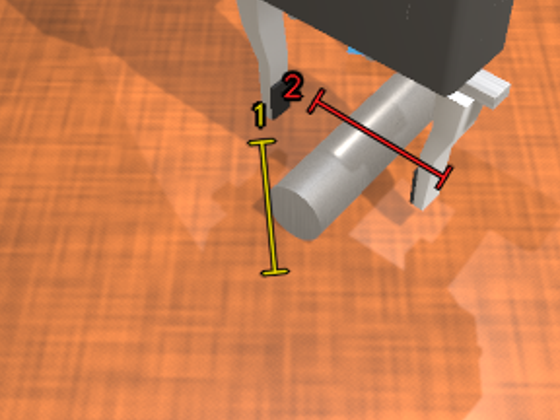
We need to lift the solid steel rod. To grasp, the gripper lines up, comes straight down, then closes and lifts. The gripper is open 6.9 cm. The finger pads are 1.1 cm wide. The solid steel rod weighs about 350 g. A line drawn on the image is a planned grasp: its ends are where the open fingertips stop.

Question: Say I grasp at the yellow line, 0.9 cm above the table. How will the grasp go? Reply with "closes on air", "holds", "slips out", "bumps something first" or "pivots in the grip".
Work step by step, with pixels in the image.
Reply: Open fingertips: (261, 142) and (275, 272)
Way in: clear.
The fingers overlap it by 1.5 cm from their tips.
They meet a corner or a slope.
That's too steep for friction to hold.
Answer: slips out
